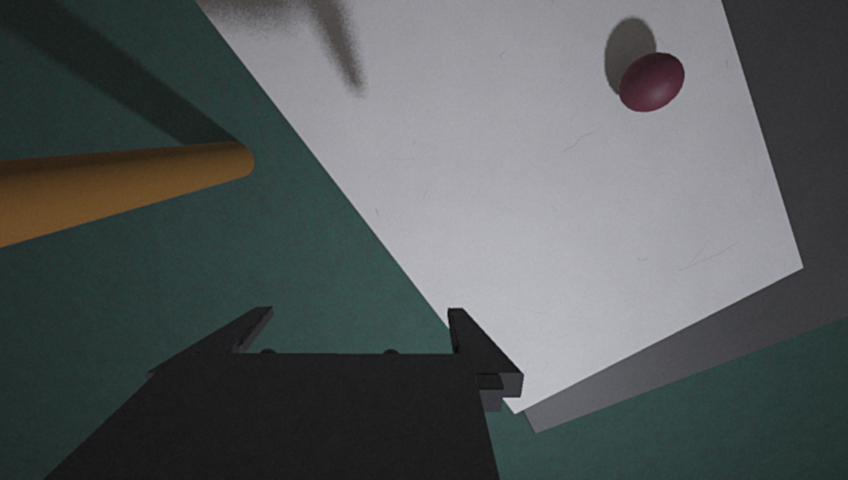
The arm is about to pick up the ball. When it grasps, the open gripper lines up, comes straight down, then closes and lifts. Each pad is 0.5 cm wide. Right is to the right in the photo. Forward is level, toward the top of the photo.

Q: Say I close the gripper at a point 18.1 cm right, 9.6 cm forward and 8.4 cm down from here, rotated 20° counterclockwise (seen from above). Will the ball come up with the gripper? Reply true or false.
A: false
